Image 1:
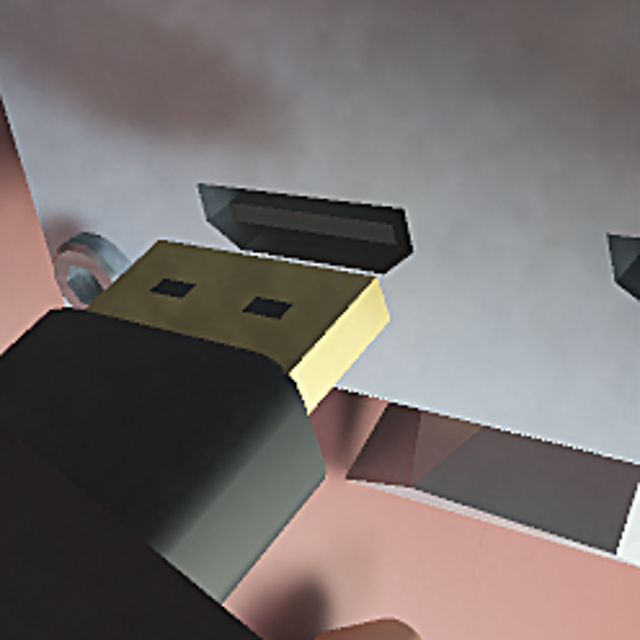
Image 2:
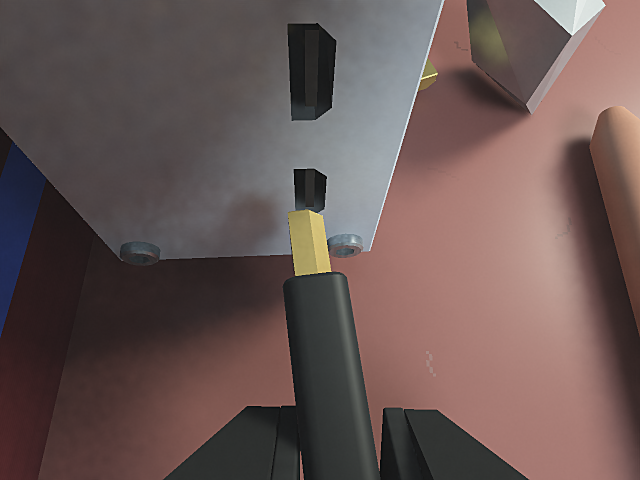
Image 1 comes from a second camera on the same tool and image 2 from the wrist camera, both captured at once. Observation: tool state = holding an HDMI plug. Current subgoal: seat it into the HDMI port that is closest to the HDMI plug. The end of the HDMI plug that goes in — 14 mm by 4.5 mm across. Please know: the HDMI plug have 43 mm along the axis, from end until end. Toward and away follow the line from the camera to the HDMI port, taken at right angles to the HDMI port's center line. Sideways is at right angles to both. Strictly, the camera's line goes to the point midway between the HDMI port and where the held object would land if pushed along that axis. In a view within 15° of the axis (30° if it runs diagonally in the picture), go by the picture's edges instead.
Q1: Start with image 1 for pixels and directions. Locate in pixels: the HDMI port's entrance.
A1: [301, 228]
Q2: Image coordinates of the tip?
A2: [273, 287]
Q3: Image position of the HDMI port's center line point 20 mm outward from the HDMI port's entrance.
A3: [97, 406]
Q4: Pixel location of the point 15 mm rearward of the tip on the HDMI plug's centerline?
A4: [110, 456]
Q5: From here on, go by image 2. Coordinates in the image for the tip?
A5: [305, 231]
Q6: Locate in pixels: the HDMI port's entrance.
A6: [310, 194]
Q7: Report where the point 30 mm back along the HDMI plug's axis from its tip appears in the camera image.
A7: [337, 467]
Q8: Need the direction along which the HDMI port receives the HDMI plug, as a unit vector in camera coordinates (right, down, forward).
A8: [-0.05, -0.91, 0.41]
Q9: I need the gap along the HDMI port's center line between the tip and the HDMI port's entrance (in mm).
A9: 7.8 mm
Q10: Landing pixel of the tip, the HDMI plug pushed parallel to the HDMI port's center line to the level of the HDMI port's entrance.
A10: [303, 183]
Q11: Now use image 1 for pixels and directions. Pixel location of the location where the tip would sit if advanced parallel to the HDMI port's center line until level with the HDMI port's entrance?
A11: [346, 221]
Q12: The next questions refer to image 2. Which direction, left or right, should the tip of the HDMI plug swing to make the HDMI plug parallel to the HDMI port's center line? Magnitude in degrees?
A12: right, 4.7°
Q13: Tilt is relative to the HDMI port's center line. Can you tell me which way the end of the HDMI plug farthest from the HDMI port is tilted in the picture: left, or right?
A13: Right
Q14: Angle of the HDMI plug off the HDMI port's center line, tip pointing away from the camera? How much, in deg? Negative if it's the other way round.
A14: -0.9
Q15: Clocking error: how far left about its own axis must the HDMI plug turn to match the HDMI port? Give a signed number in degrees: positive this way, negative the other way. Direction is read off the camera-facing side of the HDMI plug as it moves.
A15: -0.6
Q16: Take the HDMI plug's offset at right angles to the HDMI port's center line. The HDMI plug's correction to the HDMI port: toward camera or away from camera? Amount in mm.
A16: Away from camera, 3.3 mm.
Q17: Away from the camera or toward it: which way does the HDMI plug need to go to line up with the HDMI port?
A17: away
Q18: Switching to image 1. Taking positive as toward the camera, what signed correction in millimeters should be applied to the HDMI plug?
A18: -3.1 mm
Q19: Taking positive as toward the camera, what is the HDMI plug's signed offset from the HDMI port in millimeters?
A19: +3.1 mm
